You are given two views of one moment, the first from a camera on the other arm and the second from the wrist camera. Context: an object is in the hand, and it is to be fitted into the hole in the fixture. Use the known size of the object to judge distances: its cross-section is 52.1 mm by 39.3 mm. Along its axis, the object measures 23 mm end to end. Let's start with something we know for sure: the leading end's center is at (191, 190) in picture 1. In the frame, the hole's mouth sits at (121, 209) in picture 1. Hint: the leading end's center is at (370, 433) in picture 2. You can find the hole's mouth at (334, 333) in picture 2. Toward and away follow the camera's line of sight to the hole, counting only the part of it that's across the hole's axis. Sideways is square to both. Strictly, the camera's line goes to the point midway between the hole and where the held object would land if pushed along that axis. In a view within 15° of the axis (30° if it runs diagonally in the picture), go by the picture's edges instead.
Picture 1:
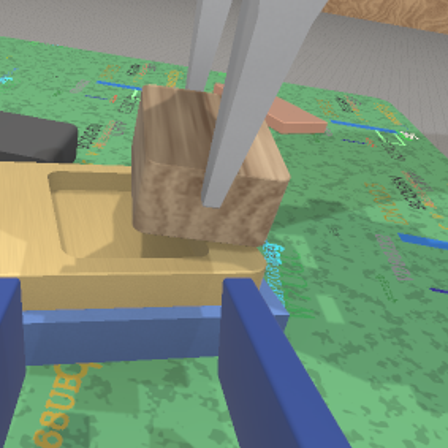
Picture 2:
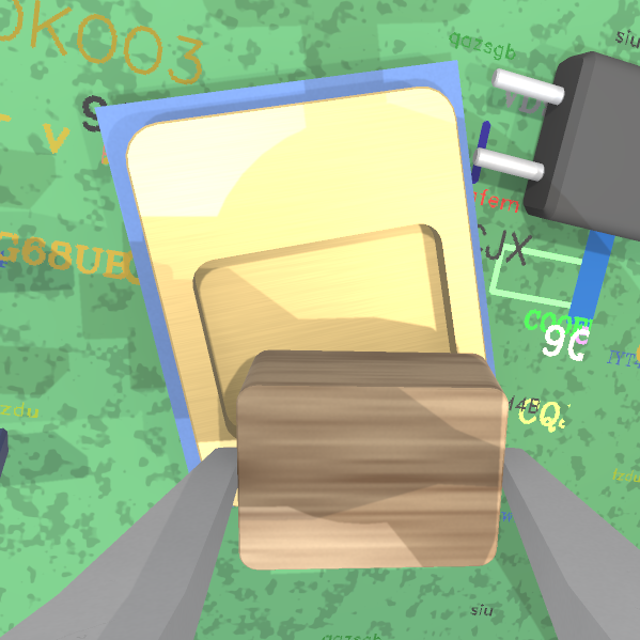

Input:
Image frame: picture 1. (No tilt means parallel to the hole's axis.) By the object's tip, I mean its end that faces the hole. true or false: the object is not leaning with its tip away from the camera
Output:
false
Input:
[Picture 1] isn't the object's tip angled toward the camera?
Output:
no
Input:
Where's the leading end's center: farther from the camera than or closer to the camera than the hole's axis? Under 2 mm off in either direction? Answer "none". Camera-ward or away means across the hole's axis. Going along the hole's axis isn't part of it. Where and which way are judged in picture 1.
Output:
farther
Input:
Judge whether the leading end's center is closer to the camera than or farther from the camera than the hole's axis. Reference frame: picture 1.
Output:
farther
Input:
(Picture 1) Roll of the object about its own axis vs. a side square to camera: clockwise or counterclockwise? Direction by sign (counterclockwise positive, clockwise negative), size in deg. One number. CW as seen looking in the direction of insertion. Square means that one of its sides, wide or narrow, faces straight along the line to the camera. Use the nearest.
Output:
13
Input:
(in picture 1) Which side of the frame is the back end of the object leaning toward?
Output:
Right
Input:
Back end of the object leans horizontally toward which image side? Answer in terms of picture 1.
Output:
Right
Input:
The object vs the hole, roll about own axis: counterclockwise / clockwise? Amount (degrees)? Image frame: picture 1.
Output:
clockwise, 11 deg
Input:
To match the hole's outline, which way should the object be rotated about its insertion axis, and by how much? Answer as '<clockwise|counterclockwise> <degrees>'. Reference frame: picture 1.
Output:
counterclockwise 11
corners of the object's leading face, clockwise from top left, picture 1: (131, 143), (237, 157), (267, 249), (131, 232)
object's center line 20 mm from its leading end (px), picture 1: (206, 135)
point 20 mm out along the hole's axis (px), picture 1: (129, 149)
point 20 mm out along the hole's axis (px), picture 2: (345, 359)
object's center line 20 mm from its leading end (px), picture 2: (372, 474)
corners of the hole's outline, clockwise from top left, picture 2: (187, 264), (439, 219), (462, 393), (230, 446)
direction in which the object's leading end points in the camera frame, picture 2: [-0.10, -0.26, 0.96]
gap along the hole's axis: 5 mm
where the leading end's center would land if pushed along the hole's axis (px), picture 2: (366, 424)
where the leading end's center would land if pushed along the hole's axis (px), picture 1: (188, 205)
